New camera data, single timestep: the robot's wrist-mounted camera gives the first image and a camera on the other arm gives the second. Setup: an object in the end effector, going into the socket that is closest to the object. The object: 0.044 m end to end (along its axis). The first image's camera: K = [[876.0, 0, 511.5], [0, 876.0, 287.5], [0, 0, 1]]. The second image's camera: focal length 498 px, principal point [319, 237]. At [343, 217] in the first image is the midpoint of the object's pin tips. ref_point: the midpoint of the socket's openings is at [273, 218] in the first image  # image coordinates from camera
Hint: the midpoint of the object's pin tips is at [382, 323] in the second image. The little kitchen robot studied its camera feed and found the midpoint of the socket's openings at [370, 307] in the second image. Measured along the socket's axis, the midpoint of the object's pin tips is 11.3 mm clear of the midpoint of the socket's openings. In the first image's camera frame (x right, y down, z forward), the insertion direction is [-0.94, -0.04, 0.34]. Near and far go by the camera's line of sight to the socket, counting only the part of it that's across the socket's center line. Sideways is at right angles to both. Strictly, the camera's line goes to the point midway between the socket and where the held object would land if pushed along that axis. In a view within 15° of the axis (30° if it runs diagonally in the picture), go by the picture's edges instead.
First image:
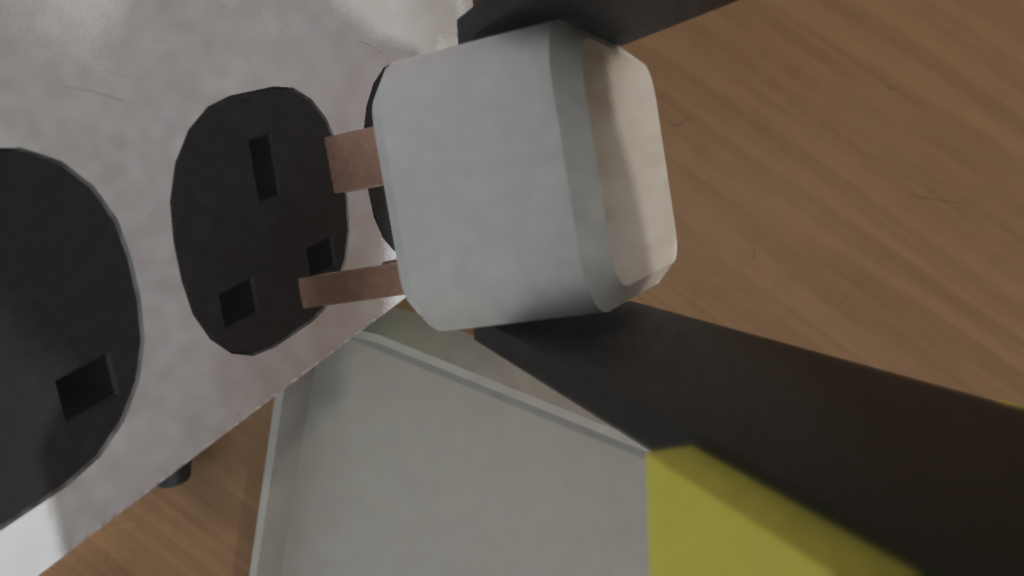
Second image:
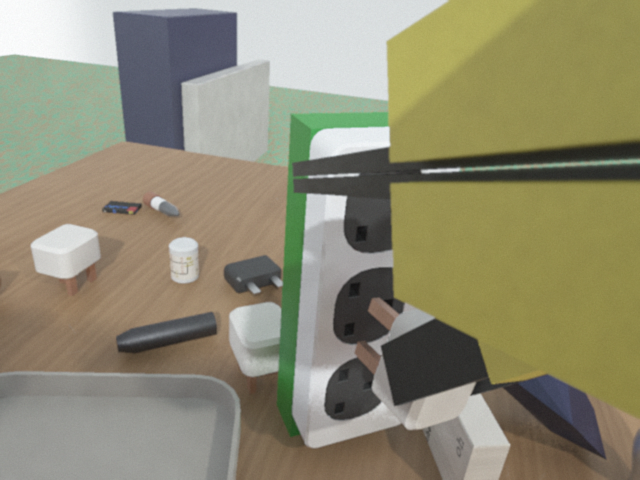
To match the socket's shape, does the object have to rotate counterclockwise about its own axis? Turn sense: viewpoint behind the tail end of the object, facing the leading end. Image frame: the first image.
yes
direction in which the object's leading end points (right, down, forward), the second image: [-0.52, -0.43, 0.74]
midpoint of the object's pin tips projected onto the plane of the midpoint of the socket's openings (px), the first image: [277, 215]
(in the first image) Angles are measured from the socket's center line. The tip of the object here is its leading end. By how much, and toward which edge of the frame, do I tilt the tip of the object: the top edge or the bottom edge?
10° toward the top edge
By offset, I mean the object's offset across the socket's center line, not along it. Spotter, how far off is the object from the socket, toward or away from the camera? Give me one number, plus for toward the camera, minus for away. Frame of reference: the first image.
-1.0 mm
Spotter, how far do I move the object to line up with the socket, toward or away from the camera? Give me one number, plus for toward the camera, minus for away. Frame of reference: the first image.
+1.0 mm
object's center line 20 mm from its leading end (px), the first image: [466, 194]
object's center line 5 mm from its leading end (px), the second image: [389, 329]
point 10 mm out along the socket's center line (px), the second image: [380, 319]
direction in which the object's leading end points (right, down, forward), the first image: [-0.92, 0.12, 0.38]
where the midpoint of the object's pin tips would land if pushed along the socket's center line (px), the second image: [370, 309]
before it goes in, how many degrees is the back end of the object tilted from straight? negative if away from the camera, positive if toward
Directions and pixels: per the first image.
+2°
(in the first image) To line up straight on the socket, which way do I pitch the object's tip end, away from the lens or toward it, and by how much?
Toward the lens, 2°
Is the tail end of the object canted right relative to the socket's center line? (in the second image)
yes
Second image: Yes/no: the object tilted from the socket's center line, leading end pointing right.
no
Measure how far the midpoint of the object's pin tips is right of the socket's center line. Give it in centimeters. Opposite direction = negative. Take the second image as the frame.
-0.06
